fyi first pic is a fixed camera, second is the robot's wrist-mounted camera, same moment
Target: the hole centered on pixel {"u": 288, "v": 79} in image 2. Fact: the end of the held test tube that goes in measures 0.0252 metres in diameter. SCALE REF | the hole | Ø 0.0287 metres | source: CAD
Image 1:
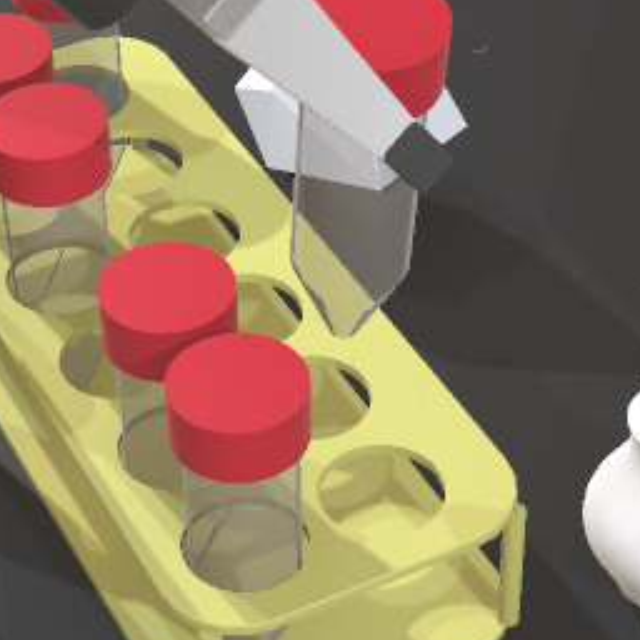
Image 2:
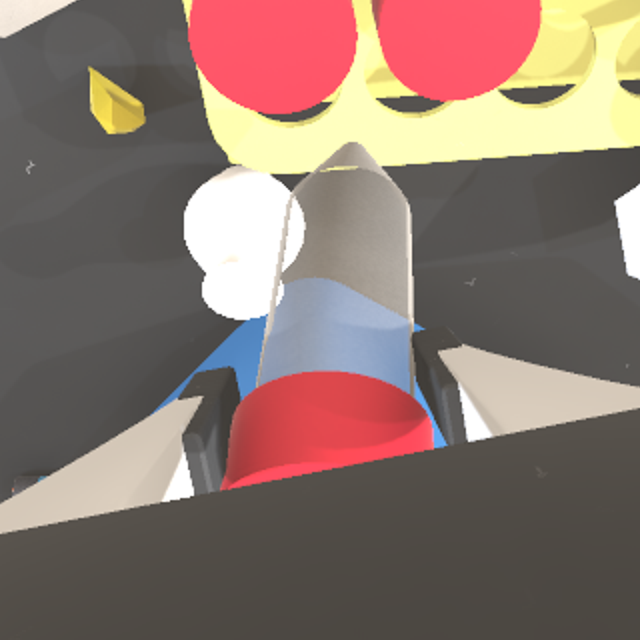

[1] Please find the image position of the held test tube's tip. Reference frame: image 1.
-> [343, 327]
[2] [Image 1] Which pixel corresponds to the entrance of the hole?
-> [381, 490]
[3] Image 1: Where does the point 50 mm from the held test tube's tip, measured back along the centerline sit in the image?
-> [358, 162]
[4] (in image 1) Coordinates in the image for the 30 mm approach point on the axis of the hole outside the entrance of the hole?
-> [382, 393]
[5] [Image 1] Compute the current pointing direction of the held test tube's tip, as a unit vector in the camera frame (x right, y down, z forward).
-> [0.01, 0.67, 0.74]
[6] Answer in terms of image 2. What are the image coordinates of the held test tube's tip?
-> [352, 153]
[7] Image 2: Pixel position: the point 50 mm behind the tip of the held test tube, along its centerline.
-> [341, 318]
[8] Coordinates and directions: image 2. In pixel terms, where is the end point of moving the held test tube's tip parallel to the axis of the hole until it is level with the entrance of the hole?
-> [340, 68]
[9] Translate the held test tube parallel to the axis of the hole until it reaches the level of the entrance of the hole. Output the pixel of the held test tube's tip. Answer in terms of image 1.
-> [344, 455]
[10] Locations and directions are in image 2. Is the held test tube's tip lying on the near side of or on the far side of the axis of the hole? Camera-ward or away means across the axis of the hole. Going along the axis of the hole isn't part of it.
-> near side
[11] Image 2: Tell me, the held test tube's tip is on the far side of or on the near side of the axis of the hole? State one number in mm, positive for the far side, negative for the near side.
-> -2.0
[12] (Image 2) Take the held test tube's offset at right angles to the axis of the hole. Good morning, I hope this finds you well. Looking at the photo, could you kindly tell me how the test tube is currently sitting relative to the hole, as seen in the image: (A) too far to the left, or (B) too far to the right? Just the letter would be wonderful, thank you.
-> B
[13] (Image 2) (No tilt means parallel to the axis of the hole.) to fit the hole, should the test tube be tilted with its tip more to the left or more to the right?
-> left
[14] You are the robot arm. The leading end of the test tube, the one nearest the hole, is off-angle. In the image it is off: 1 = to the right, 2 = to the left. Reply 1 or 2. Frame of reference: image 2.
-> 1
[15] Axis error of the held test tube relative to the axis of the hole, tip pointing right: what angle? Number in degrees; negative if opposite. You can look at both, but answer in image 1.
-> -4
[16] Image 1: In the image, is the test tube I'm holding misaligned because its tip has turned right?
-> No
